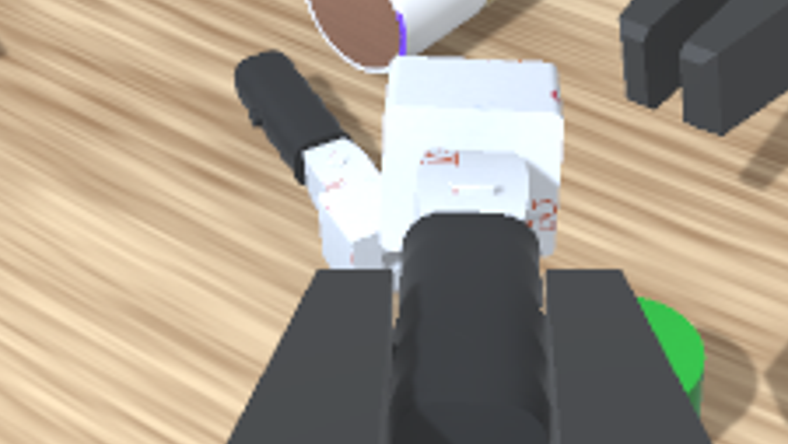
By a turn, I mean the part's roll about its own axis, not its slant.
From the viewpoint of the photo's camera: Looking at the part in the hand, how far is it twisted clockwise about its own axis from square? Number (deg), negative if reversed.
3
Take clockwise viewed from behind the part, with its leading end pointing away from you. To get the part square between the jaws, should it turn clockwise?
No
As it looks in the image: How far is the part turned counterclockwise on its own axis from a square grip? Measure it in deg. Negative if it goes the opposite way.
-3
